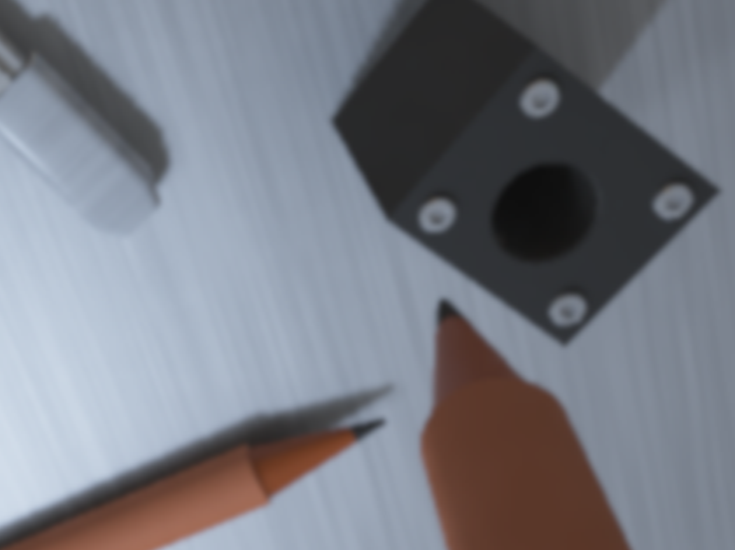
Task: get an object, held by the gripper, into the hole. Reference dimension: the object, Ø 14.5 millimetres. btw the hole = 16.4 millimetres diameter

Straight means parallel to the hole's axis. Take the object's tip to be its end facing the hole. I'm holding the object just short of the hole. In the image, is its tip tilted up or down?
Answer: Up
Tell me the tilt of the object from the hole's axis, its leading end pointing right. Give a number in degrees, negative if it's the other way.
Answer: 3
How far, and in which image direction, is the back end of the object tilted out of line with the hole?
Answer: 3° to the left
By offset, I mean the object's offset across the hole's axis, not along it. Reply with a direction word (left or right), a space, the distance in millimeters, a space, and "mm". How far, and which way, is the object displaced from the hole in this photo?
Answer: left 30.3 mm
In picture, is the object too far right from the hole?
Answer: No
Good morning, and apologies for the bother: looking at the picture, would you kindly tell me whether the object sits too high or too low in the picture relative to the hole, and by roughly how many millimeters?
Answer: Too high, by 7.8 mm
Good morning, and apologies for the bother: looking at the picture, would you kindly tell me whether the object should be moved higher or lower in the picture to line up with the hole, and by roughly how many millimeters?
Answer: Lower, by 7.8 mm
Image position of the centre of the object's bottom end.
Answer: (443, 303)
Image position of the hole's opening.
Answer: (545, 212)
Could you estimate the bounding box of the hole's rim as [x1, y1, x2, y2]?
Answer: [493, 163, 598, 260]
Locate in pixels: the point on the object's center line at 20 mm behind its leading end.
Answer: (474, 388)
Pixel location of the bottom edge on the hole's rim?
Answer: (535, 260)
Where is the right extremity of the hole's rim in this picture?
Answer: (597, 213)
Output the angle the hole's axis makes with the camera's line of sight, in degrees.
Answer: 27
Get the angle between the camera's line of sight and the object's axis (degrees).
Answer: 29
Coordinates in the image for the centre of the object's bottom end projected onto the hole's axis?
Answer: (683, 366)
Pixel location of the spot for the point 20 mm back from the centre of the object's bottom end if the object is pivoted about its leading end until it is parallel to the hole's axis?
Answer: (488, 379)
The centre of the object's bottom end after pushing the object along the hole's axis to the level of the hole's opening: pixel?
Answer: (360, 162)
